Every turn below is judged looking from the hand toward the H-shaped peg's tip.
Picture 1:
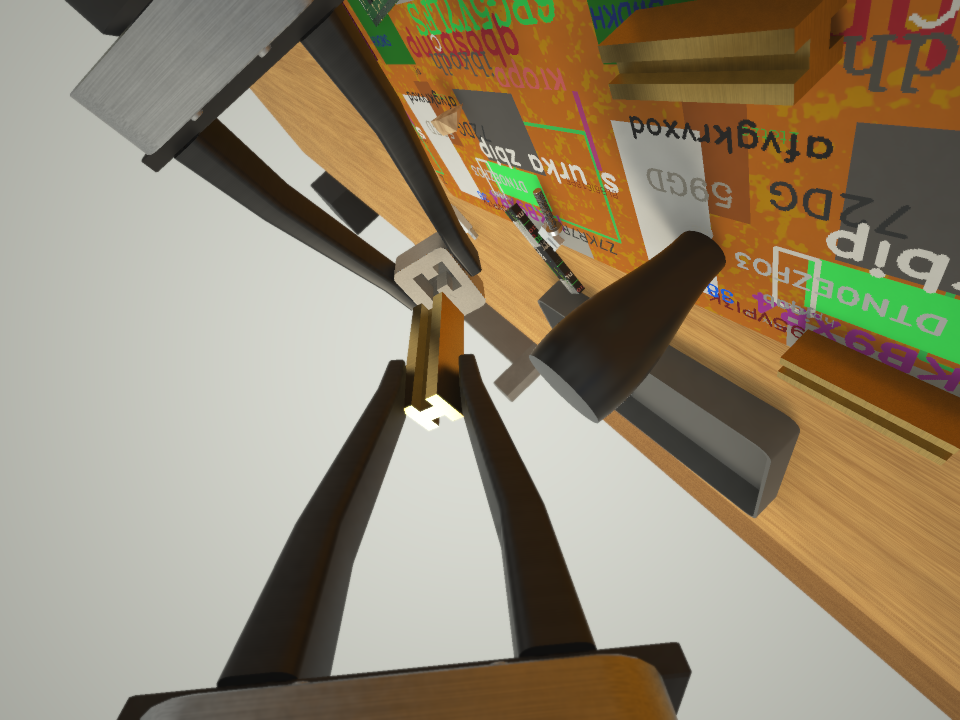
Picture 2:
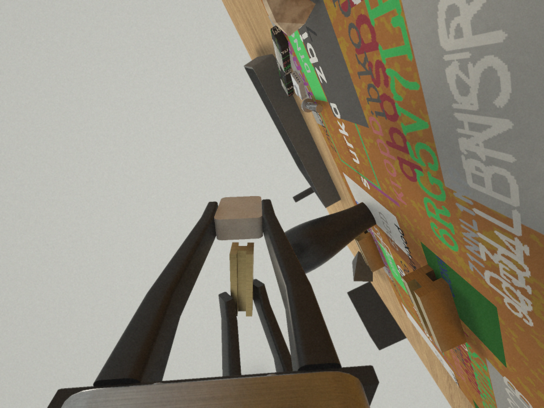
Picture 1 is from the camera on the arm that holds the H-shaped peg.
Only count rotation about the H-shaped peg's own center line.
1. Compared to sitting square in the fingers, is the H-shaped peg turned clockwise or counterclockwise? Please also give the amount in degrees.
31.4° counterclockwise
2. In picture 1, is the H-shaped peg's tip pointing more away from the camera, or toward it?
away
